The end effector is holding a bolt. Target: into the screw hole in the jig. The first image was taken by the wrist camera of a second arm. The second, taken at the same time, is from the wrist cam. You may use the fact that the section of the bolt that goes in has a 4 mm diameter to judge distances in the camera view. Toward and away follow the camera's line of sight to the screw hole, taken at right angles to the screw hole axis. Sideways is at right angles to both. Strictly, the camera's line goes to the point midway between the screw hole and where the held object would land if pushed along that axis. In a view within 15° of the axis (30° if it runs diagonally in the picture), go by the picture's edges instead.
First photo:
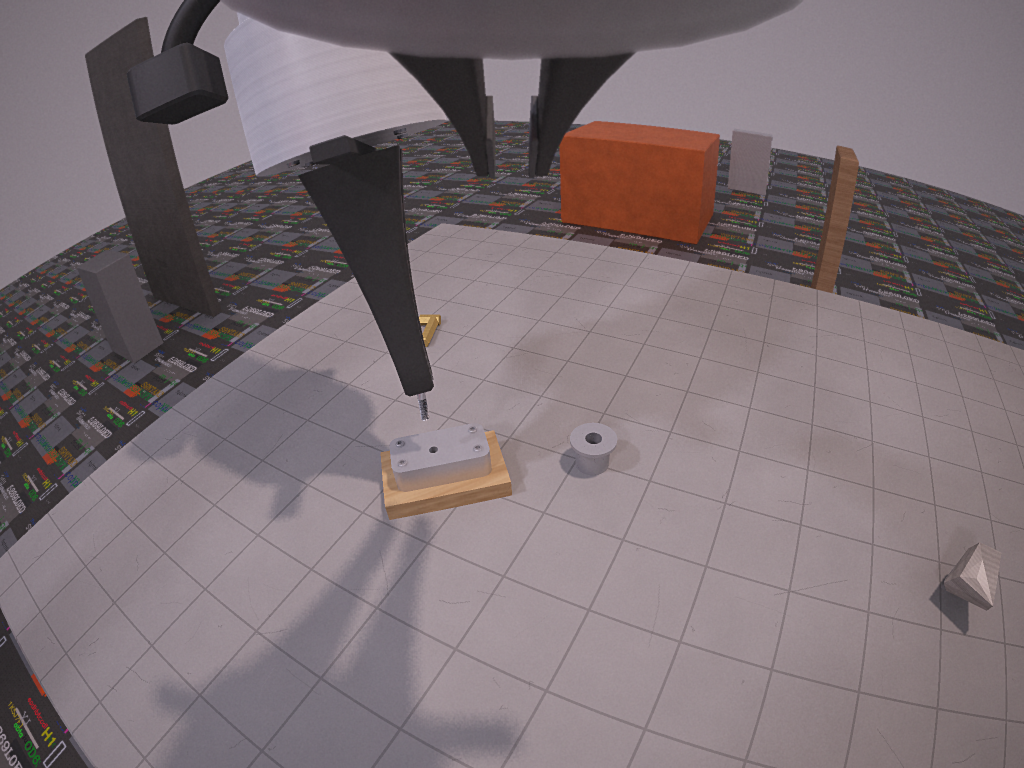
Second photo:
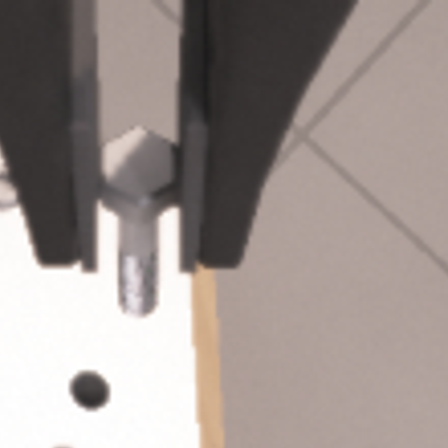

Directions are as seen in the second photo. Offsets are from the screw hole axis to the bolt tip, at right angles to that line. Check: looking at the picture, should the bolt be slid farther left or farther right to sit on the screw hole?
Farther left
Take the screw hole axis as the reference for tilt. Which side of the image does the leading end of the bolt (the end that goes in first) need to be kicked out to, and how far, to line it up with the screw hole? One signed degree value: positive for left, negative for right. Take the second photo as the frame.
12.3°
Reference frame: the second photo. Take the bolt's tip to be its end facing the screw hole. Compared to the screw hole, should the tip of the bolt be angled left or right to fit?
Left.
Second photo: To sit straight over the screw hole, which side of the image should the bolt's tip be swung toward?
Left
